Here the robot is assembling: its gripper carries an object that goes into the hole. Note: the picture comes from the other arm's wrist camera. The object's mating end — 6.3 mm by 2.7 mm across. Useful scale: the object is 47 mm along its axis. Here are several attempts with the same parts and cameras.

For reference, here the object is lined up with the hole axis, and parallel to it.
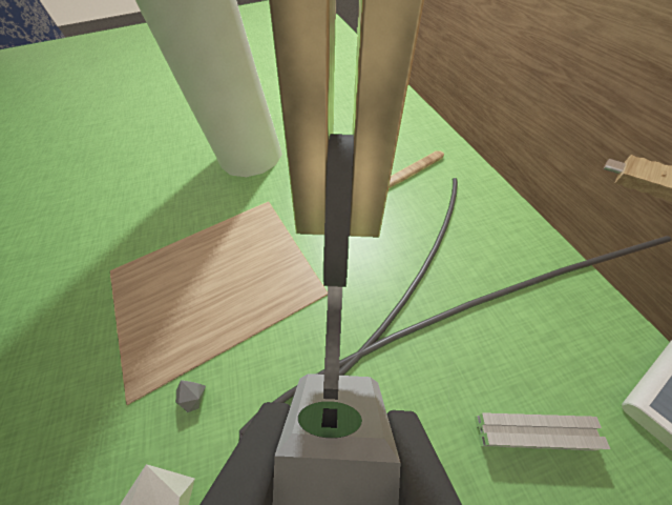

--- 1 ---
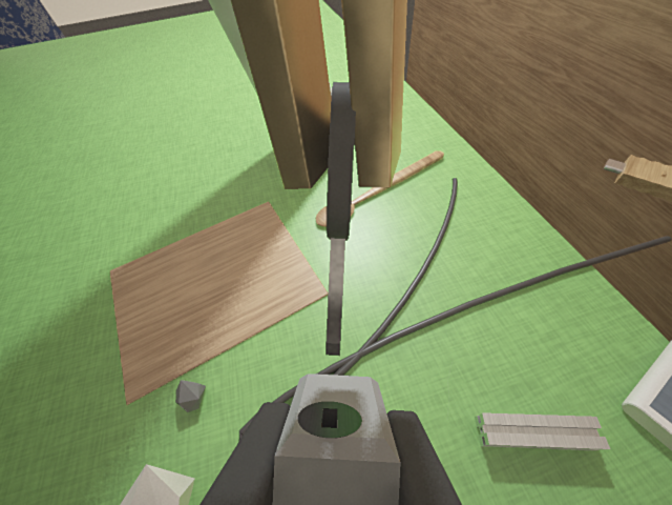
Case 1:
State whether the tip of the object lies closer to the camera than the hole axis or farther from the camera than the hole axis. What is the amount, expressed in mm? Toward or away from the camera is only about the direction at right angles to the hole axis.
0.0 mm

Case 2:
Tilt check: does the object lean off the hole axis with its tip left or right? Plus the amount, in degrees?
left, 0.1°

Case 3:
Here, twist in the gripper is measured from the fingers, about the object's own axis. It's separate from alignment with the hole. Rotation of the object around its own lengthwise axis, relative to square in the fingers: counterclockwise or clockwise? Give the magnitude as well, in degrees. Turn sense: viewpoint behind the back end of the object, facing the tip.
counterclockwise, 15.7°

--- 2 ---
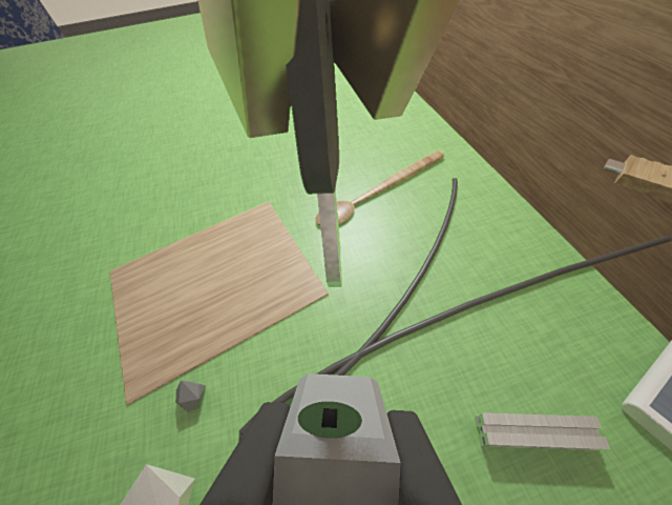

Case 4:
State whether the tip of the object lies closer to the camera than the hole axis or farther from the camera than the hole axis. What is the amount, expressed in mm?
farther, 4.2 mm

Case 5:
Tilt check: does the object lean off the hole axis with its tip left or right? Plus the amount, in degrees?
right, 6.1°

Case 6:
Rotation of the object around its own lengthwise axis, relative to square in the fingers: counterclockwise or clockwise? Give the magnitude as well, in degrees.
clockwise, 30.8°

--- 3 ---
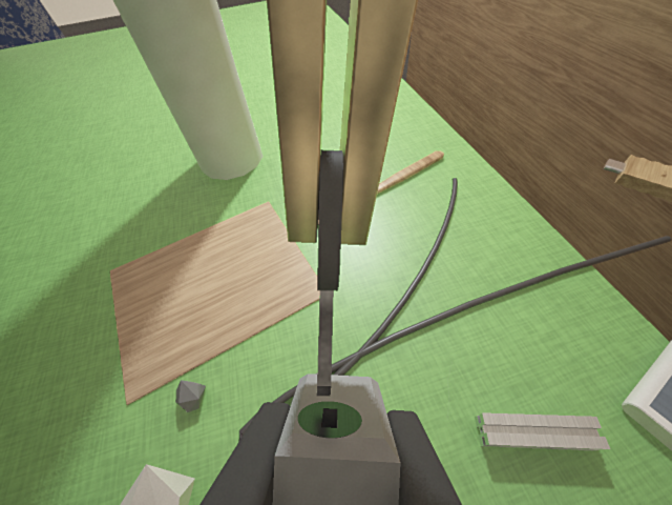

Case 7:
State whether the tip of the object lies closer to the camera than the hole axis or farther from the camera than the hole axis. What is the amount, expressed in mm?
farther, 3.8 mm

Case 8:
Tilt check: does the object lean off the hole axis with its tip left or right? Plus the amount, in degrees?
right, 1.0°

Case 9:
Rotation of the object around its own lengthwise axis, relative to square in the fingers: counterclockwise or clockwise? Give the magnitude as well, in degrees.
0.0°

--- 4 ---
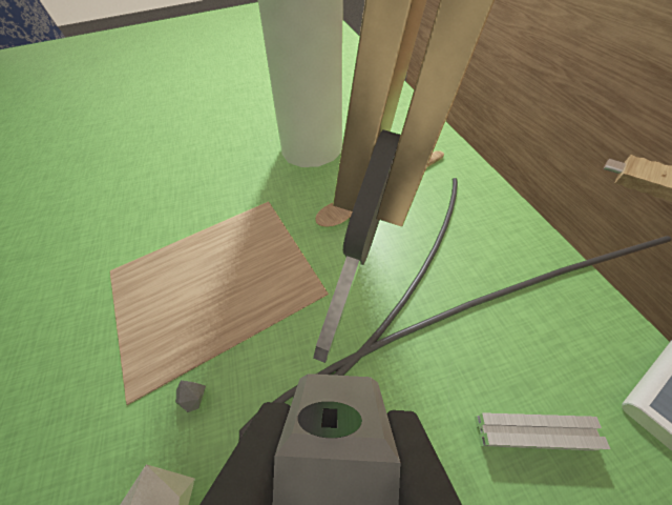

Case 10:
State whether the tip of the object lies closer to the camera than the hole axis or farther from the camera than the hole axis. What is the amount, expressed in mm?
farther, 4.6 mm

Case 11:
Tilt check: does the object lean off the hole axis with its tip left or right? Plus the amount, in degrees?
left, 16.7°

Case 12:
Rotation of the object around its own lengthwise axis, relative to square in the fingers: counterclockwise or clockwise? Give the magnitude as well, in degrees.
counterclockwise, 0.1°

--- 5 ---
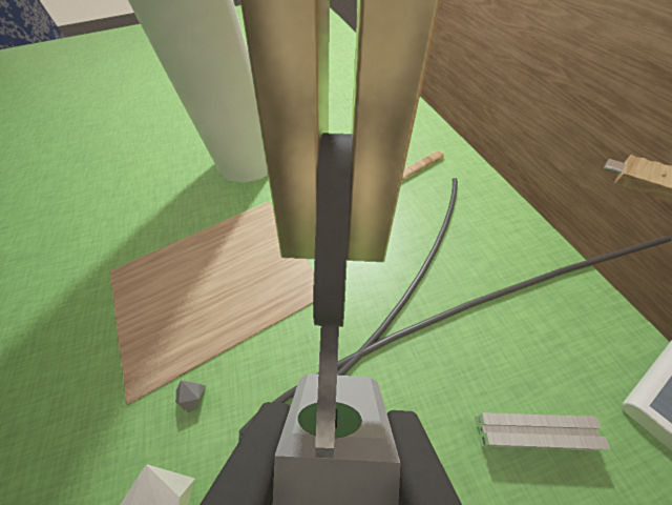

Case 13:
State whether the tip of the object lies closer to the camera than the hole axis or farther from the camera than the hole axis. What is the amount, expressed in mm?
closer, 10.2 mm

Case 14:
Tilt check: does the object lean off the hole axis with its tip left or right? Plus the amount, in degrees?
0.0°

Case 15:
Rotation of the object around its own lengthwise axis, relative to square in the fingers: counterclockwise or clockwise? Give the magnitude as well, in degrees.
0.0°
